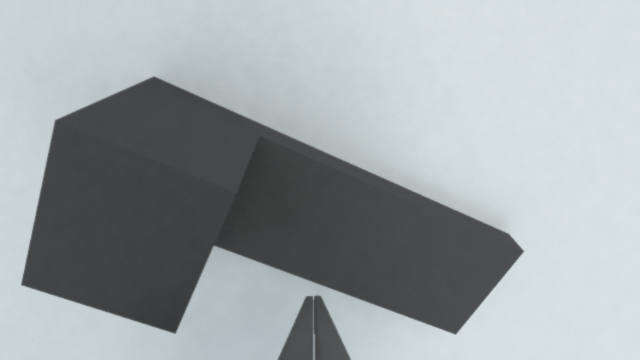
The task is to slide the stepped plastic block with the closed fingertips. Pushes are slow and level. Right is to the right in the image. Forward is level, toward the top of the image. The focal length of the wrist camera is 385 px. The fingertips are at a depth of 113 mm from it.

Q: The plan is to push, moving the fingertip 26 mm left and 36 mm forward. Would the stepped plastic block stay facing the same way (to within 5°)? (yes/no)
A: yes
